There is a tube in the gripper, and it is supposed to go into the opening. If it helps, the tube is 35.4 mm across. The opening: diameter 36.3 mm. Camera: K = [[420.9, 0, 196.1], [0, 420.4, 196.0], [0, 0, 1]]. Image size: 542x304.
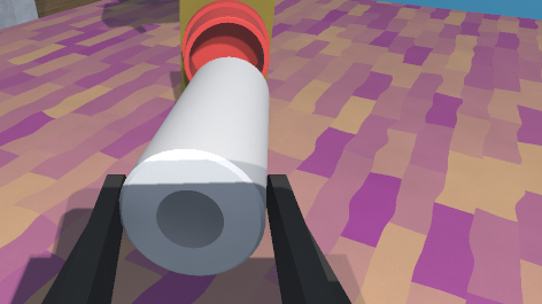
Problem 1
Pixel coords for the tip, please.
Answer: (228, 98)
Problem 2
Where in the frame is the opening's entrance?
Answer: (226, 62)
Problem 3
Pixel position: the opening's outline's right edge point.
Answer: (264, 59)
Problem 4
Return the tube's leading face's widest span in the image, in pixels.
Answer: 81
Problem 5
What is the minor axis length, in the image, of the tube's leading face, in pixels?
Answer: 79
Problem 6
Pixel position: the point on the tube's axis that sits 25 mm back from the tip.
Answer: (222, 118)
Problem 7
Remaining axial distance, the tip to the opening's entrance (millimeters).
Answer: 28.9 mm
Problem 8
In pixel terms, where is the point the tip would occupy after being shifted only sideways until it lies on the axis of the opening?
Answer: (227, 85)
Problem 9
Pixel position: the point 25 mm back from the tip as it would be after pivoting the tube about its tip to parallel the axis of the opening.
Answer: (229, 125)
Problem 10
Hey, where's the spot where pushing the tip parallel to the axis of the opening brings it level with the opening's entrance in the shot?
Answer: (226, 74)
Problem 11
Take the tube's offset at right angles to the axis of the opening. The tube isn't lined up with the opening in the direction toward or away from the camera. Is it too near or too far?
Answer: Too far
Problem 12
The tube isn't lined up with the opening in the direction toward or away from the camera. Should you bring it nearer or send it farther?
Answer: Nearer
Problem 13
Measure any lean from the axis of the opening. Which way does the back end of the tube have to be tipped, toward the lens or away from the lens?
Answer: Away from the lens
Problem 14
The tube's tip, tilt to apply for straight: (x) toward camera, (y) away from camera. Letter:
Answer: x
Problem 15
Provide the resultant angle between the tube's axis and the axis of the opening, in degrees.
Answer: 10
